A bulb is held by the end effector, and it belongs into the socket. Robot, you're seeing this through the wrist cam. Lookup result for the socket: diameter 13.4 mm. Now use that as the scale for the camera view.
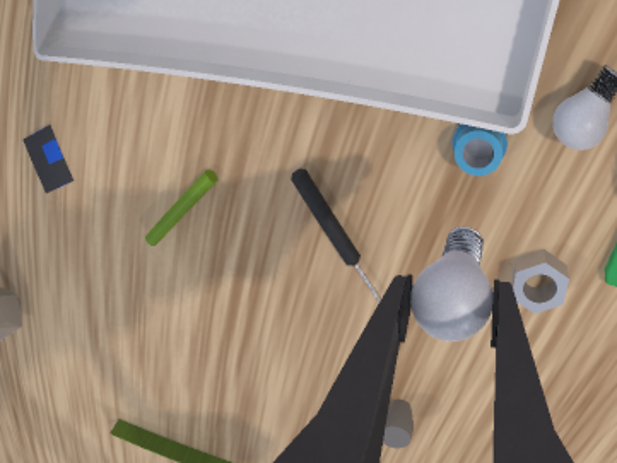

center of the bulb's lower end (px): (465, 240)
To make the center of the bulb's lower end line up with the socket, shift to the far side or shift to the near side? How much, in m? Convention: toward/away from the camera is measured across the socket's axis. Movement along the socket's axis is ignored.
near side, 0.003 m
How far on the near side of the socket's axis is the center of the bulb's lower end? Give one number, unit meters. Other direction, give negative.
-0.003
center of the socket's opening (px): (478, 153)
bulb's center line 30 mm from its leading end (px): (449, 309)
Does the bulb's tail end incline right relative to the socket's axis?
no
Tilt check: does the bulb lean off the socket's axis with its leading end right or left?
right
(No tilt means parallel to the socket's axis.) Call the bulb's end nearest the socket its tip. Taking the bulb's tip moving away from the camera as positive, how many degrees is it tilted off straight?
-13°
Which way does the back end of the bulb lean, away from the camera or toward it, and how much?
Away from the camera, 13 degrees.
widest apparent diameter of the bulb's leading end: 36 px
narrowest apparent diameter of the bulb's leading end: 27 px
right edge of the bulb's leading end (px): (483, 243)
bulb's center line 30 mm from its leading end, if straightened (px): (458, 293)
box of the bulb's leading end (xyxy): [447, 226, 483, 254]
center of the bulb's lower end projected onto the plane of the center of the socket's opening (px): (477, 161)
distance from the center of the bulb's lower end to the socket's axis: 0.003 m
